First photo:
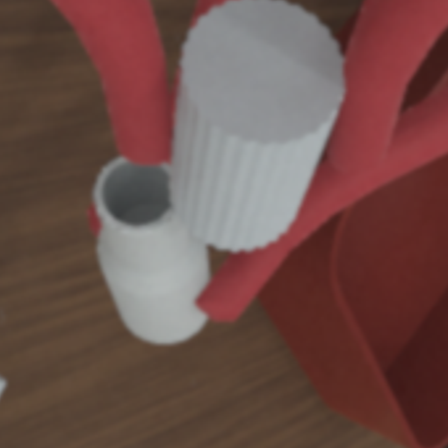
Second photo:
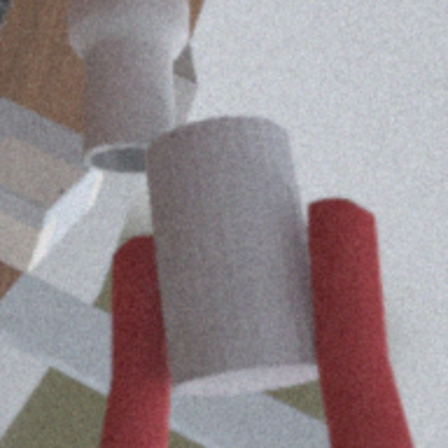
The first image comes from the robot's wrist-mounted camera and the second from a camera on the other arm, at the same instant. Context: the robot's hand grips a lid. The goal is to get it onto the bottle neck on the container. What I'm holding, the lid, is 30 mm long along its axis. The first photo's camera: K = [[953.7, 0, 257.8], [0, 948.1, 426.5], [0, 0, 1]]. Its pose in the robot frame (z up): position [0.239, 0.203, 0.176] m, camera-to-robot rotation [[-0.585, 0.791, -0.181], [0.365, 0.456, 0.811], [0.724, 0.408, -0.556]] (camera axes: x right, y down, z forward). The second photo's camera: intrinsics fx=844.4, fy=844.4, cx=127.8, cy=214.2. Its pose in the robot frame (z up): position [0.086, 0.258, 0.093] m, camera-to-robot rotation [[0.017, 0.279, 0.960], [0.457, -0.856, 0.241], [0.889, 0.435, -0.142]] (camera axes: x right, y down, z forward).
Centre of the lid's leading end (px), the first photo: (234, 189)
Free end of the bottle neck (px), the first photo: (137, 192)
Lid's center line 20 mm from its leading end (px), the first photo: (252, 116)
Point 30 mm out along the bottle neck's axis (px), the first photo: (107, 72)
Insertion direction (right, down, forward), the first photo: [-0.01, 0.22, 0.98]
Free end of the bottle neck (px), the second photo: (128, 160)
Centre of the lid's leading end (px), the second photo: (215, 149)
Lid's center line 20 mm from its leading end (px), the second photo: (239, 298)
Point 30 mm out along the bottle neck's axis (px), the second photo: (128, 378)
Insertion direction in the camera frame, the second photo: [0.00, -0.96, 0.28]
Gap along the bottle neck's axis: 1.4 mm
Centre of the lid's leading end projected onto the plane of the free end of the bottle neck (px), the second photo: (215, 139)
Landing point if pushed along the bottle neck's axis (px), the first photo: (234, 194)

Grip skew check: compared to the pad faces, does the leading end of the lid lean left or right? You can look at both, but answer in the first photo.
Left

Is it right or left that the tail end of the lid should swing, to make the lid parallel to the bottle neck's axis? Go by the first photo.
Left

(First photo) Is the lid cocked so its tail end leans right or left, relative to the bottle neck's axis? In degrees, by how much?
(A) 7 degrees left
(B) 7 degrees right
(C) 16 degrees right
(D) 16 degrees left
B

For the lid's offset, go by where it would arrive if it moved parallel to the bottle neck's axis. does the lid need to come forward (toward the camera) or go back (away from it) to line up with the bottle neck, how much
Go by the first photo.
back, 2.3 mm

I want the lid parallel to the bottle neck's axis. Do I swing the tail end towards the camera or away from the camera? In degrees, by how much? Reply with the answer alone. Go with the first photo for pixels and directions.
1 degree away

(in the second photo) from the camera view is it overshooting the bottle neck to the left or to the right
to the right

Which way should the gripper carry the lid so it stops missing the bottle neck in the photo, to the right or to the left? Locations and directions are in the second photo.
It should carry it to the left.

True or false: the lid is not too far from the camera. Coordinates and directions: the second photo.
True

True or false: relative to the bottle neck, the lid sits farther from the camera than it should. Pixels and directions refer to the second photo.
False
